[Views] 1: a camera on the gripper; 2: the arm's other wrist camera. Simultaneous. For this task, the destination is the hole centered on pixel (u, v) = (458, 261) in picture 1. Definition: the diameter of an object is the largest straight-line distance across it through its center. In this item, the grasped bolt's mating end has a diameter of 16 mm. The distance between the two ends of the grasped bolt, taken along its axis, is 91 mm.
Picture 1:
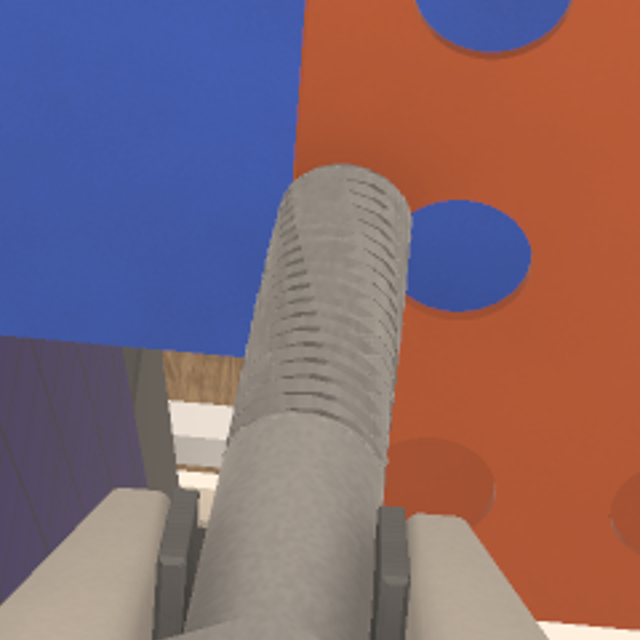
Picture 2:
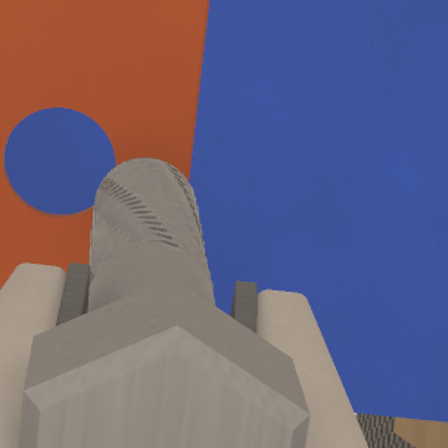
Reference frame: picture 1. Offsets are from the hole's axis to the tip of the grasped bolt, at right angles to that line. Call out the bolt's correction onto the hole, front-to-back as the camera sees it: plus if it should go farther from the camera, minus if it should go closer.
+6.0 mm
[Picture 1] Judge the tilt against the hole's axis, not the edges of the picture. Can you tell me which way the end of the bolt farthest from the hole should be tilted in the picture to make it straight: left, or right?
Right
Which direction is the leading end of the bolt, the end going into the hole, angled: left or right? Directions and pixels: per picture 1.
right
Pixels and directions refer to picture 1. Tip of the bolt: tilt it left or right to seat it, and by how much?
Left by 3°
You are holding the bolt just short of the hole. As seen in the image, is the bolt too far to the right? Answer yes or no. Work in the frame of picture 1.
No
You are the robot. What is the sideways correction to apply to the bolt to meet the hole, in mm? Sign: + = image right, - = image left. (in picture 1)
+13.3 mm
